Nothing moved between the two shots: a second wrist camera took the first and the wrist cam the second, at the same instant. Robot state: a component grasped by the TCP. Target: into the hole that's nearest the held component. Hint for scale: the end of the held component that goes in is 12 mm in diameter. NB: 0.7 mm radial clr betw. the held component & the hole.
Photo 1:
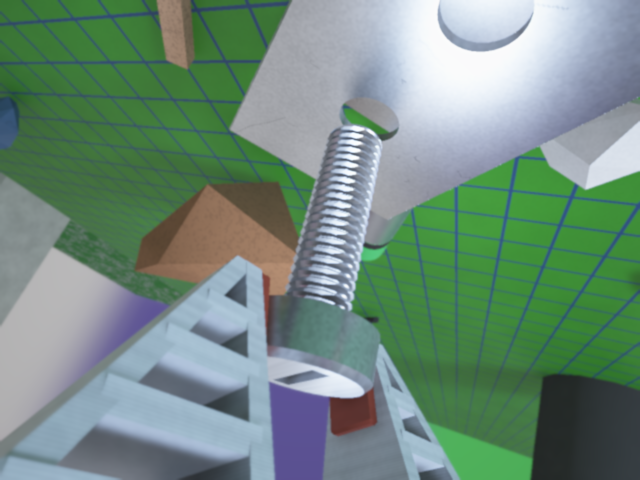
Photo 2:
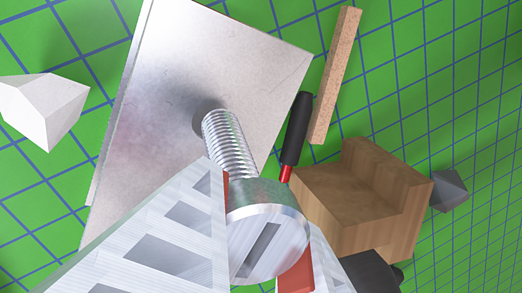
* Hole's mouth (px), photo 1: (368, 120)
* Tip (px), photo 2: (219, 124)
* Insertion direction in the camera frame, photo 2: [-0.35, -0.42, 0.84]
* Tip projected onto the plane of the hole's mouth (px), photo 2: (215, 118)
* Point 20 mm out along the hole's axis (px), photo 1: (339, 196)

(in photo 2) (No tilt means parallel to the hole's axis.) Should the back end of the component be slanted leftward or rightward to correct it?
It should be slanted rightward.
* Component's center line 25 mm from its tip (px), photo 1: (331, 241)
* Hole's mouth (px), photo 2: (212, 122)
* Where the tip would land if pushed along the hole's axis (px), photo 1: (362, 122)
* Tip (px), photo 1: (354, 143)

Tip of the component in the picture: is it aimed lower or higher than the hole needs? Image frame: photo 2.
higher
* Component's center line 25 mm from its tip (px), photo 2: (233, 172)
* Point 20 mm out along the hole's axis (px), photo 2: (228, 148)
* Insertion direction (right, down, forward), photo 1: [0.34, -0.87, 0.37]

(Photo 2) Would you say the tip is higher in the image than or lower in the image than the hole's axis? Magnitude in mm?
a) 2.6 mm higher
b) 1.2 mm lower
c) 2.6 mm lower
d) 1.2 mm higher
d

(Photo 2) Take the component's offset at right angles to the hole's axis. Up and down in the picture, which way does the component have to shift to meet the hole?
Down
